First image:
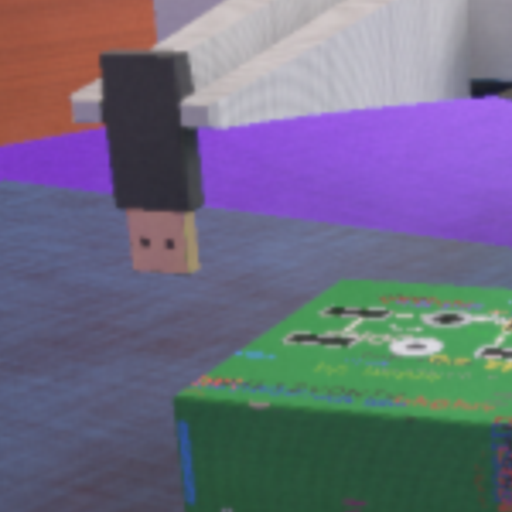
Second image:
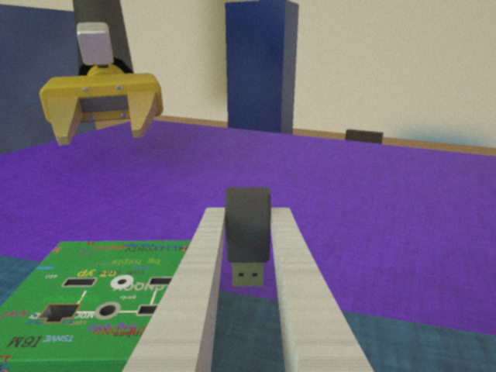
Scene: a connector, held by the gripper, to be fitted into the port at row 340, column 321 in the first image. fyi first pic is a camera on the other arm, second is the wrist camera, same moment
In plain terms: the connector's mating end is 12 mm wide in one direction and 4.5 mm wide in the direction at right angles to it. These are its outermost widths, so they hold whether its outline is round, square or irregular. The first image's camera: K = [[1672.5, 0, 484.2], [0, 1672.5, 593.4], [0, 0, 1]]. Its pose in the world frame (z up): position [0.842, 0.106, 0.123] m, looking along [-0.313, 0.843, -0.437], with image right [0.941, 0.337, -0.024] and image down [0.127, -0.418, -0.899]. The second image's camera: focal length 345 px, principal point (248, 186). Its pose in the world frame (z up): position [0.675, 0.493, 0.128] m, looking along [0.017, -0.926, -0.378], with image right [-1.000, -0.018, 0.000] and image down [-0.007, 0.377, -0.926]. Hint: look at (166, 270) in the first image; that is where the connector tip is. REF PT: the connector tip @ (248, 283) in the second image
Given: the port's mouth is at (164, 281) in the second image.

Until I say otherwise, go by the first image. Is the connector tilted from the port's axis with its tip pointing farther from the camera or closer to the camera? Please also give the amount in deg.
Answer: 0°
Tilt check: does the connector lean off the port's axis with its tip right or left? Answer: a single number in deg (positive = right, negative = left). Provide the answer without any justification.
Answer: 0
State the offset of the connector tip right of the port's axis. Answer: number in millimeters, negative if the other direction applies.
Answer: -27
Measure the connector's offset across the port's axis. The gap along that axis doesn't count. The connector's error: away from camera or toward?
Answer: Away from the camera.
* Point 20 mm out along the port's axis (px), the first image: (313, 230)
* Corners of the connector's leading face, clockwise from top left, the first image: (132, 271), (144, 265), (200, 269), (189, 275)
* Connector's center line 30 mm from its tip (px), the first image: (149, 109)
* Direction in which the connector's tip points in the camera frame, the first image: [0.02, 0.90, 0.43]
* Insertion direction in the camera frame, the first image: [0.02, 0.90, 0.44]
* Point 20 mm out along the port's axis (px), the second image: (159, 241)
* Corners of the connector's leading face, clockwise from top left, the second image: (233, 279), (262, 279), (263, 286), (232, 286)
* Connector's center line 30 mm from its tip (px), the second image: (247, 216)
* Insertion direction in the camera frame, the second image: [0.00, 0.93, 0.38]
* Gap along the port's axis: 8 mm
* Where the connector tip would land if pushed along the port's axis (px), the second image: (248, 298)
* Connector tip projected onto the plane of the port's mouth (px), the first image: (170, 309)
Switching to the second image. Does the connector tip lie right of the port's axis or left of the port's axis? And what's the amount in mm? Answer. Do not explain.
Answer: Right, 34 mm
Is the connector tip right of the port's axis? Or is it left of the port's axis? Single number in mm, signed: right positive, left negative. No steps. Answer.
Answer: 34
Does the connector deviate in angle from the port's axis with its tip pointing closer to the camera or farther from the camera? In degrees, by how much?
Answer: Farther, 1°
